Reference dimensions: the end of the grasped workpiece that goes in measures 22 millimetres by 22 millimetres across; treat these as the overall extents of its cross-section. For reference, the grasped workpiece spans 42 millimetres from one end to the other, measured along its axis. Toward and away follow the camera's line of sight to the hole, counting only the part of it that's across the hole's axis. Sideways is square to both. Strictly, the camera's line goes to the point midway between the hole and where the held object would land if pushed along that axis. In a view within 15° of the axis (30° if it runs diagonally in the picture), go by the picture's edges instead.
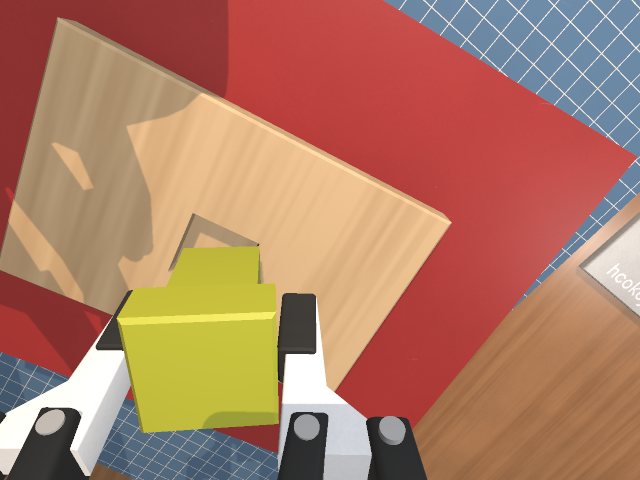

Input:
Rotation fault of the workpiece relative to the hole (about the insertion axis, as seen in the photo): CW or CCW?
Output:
CCW

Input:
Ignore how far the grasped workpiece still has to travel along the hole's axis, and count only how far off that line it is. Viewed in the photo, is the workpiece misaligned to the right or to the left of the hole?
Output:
Right

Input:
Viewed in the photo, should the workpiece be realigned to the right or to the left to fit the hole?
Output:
Left

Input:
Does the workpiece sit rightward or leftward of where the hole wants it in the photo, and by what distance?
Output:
Rightward, 6.0 mm

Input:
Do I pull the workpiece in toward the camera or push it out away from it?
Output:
Pull it in toward the camera, 0.9 mm.

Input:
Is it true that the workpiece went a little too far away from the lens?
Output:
Yes

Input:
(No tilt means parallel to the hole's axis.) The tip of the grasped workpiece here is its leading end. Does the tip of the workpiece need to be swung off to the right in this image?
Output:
Yes.
